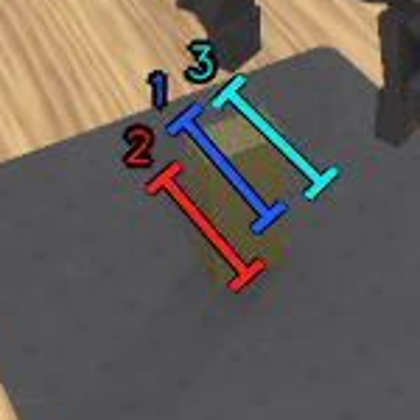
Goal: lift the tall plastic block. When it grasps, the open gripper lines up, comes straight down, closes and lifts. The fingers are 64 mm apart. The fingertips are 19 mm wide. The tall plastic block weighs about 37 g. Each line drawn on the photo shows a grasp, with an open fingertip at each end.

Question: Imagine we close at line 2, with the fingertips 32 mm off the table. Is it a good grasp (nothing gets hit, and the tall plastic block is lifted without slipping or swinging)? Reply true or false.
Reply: true
